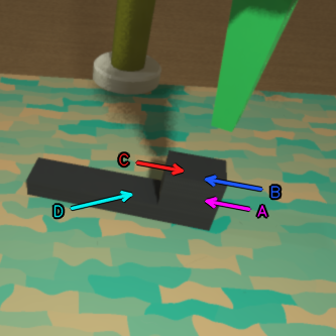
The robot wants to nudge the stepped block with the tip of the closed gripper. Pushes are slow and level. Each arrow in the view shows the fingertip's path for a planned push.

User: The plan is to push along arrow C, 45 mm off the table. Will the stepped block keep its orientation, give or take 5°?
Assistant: Yes.
